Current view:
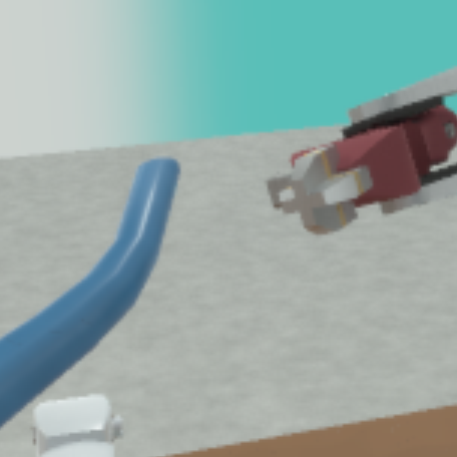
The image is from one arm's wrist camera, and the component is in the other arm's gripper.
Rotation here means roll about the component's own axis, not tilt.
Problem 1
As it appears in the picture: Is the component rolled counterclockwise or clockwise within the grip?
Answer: Clockwise
